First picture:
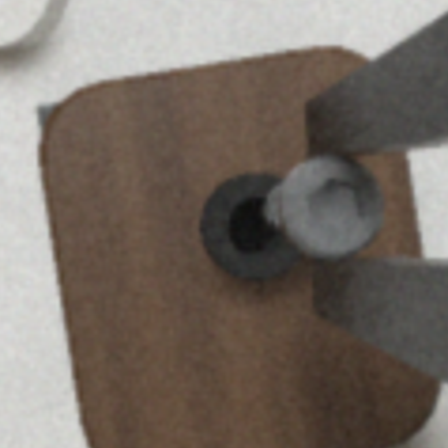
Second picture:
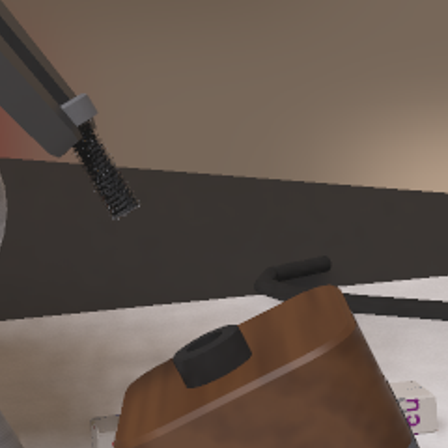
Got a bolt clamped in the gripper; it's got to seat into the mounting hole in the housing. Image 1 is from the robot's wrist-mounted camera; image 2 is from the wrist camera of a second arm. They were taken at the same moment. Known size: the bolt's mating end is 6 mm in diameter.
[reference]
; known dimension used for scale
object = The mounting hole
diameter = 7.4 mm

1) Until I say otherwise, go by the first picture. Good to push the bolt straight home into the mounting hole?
No. Tilt the bolt's back end 3 degrees to the left, pivoting on its leading end. Move the bolt 1 mm to the left and 2 mm toward the bottom of the picture. Then push it straight in.
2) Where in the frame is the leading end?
[292, 209]
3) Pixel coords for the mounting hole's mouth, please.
[257, 226]
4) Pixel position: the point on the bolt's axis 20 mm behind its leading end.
[331, 207]
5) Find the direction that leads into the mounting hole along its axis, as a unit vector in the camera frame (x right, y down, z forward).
[-0.01, -0.01, 1.00]
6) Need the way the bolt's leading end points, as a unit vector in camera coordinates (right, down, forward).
[-0.06, -0.01, 1.00]
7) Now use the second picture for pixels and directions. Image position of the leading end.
[126, 212]
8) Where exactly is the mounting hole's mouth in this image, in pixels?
[204, 341]
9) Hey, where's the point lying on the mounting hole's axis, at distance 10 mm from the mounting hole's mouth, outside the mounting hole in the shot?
[178, 293]
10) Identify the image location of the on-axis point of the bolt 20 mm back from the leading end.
[67, 112]
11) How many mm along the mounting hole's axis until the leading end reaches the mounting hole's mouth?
27 mm
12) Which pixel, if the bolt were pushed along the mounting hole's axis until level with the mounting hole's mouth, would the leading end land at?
[198, 346]
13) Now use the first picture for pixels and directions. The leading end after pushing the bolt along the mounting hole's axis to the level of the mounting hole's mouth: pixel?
[264, 210]
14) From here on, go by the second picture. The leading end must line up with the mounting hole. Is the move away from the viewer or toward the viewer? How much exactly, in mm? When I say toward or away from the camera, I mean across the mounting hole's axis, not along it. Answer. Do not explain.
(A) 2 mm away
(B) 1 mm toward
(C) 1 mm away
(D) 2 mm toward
A
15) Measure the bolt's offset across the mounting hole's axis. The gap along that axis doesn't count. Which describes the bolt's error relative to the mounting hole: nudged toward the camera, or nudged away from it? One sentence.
It's nudged toward the camera.
